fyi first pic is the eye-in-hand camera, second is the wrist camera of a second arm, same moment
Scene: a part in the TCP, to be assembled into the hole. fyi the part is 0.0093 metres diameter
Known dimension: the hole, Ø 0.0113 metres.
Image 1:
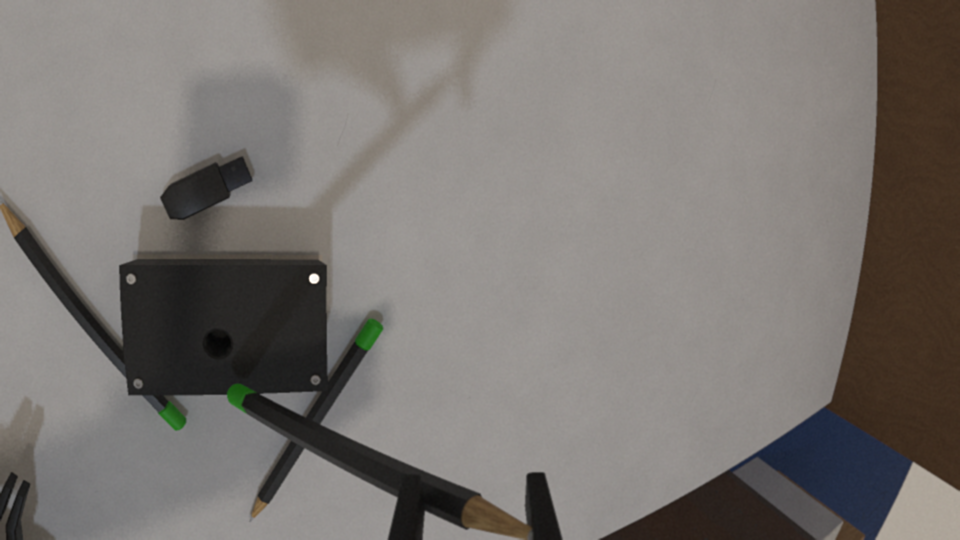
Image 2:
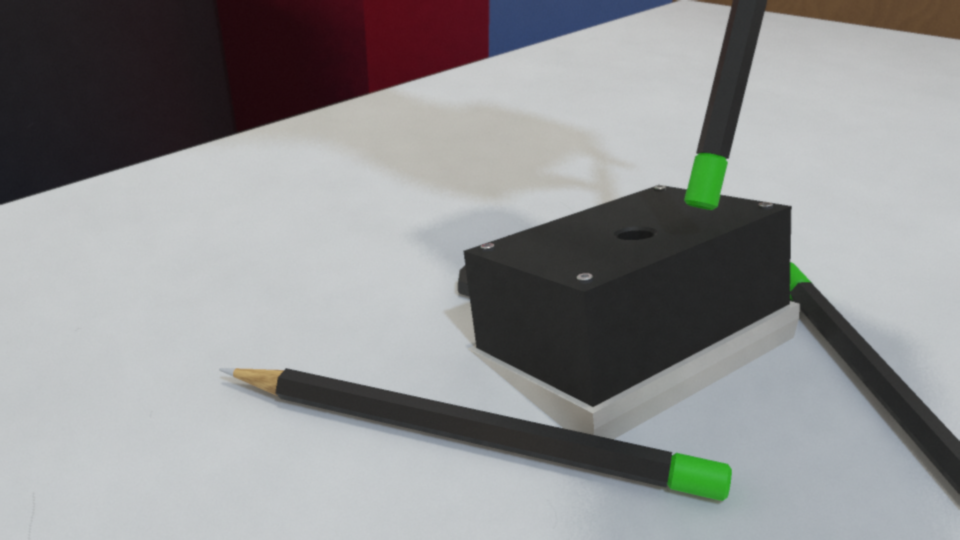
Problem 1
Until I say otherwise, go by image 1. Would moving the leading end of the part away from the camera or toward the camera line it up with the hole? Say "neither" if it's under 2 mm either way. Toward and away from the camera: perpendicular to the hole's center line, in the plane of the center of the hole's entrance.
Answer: toward
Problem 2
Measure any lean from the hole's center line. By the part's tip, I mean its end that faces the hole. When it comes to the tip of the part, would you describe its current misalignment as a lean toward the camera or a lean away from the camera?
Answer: Away
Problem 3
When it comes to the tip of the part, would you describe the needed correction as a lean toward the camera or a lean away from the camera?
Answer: Toward
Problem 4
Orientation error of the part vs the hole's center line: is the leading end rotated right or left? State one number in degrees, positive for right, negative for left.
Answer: -25
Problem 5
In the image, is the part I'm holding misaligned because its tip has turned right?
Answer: No
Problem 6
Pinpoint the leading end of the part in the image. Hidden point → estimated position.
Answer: [236, 394]
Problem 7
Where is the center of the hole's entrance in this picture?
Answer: [217, 344]
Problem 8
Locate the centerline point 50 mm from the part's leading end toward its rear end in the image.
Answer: [297, 428]
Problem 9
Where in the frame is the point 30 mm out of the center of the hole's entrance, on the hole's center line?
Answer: [212, 362]
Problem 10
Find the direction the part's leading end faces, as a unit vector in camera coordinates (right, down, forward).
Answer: [-0.76, -0.04, 0.64]
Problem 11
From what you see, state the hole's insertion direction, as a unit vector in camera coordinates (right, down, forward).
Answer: [-0.40, -0.09, 0.91]
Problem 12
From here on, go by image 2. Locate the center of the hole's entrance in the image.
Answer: [635, 233]
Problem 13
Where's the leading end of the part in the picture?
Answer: [699, 206]
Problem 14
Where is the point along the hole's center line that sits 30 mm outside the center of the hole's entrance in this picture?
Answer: [630, 135]
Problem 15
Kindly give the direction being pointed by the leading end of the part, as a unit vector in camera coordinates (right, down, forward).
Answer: [-0.22, 0.97, 0.05]
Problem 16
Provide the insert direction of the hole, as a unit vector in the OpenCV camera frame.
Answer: [0.12, 0.93, 0.34]
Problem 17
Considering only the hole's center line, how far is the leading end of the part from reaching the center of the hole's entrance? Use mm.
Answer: 9.3 mm
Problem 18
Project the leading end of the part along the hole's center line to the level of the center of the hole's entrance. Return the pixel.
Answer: [700, 237]
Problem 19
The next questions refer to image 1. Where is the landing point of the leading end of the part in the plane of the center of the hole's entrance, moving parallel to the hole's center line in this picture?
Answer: [236, 387]
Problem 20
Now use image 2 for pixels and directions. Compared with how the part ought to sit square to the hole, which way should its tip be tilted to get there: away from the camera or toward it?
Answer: Away from the camera
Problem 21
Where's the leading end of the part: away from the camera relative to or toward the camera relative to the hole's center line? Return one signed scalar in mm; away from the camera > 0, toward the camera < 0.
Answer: -7.4
